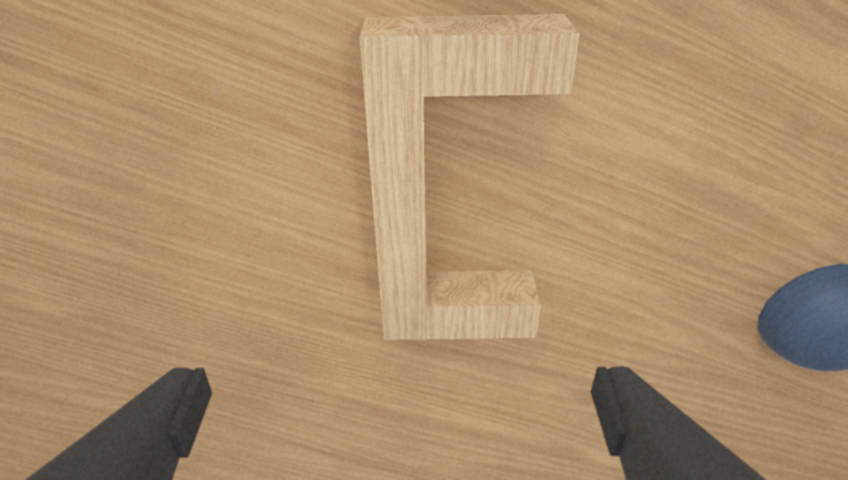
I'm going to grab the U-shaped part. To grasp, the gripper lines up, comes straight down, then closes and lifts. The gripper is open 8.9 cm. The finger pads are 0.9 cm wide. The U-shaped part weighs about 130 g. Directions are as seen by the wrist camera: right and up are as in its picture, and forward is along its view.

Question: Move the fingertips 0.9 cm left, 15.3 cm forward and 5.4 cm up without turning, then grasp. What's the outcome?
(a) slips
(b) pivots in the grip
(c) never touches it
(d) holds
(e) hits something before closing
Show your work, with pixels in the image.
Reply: Open fingertips: [308, 196] and [484, 196]
Their height above the table: 1.0 cm
Way in: clear.
The fingers overlap it by 2.0 cm from their tips.
Width at the pads: 2.3 cm
Once gripped, the pads press on it head-on.
Weight: about 130 g
Center of mass: [436, 198], 1.7 cm horizontally from the middle of where it's gripped
The pads can hold that.
Answer: d

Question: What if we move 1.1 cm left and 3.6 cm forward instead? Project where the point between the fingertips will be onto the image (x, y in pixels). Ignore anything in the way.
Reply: [368, 348]

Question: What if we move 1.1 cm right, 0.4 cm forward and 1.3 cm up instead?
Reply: [446, 318]

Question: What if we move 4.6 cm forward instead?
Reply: [407, 342]

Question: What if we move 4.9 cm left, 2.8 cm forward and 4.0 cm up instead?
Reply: [232, 210]
